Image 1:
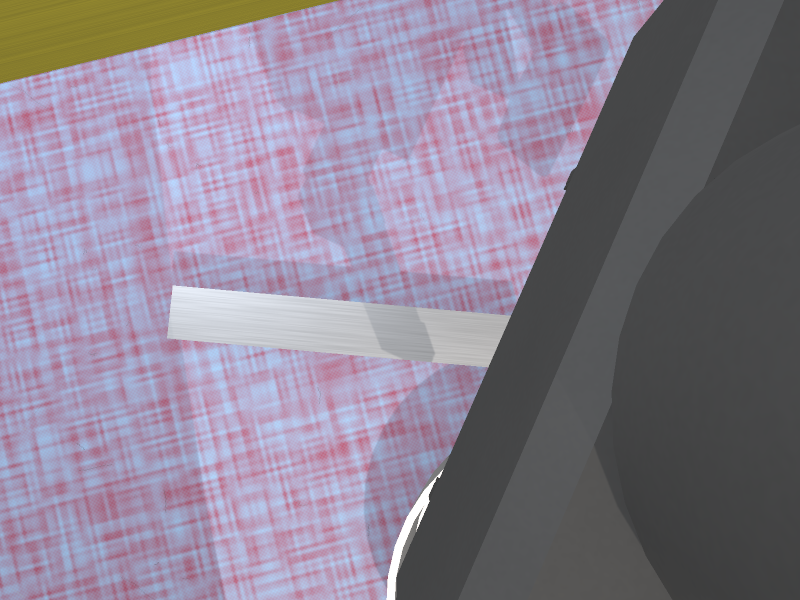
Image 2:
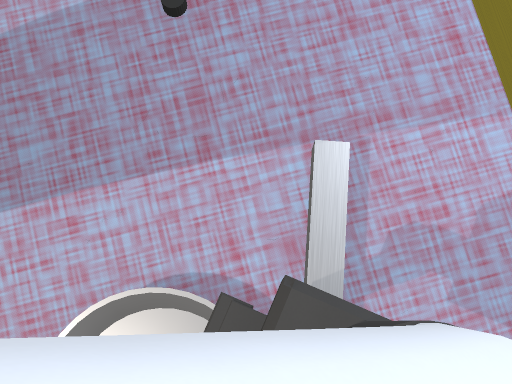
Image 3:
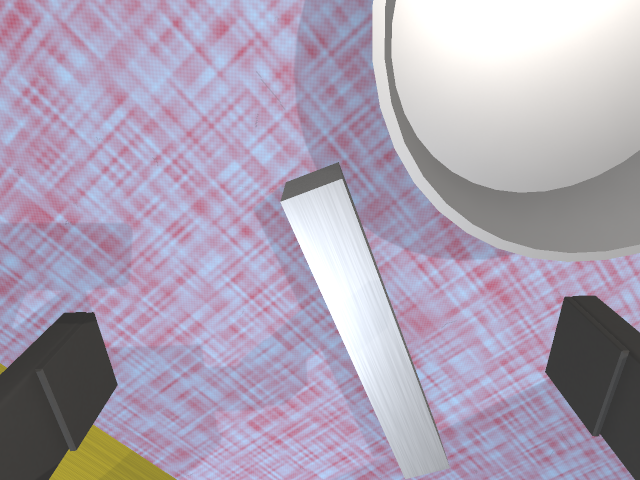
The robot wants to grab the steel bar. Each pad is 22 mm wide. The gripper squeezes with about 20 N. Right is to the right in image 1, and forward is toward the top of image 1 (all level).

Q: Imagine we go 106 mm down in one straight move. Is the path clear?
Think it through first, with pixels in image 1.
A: Path of the gripper's tip: (530, 344) to (480, 335)
Height above the table: 95 mm to -11 mm
After 49 mm, a finger hits the pan at (460, 457).
Answer: No.
